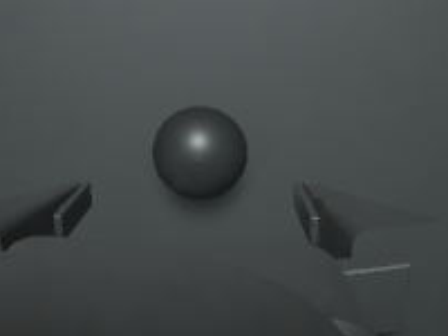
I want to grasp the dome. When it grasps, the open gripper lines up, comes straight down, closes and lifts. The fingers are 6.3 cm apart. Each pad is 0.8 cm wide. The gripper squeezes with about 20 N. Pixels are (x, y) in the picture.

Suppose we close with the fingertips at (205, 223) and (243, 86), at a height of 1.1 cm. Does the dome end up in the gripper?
No
